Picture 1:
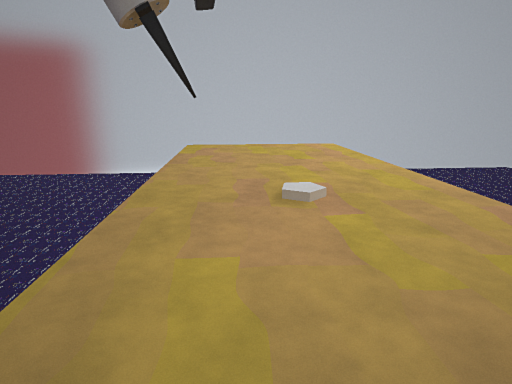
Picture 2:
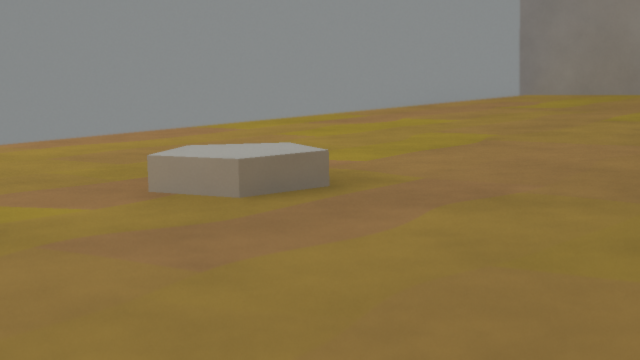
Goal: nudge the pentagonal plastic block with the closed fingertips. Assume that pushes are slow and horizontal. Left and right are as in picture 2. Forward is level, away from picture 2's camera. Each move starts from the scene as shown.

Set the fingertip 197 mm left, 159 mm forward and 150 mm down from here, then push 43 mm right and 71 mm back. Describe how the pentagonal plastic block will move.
It slides, and turns counterclockwise by about 15° (seen from above).

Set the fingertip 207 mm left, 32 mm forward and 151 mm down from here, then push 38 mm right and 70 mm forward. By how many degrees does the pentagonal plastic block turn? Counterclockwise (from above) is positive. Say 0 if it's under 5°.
-32

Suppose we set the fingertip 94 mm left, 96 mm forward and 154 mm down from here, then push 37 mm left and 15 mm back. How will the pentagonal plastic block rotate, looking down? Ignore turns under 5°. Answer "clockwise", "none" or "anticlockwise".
clockwise

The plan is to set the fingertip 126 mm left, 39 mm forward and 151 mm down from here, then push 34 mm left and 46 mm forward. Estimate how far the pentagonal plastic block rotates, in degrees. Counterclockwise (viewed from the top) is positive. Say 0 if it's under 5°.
-28

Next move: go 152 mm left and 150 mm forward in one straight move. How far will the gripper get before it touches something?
All the way

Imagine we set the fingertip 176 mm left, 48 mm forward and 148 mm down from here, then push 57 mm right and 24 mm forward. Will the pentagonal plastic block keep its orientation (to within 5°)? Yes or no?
No

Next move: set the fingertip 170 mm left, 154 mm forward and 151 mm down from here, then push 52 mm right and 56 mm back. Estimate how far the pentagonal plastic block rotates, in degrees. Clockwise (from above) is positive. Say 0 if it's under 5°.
40

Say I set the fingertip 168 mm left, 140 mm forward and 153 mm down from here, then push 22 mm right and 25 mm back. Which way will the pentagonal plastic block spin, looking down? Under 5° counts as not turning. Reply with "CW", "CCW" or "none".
CW
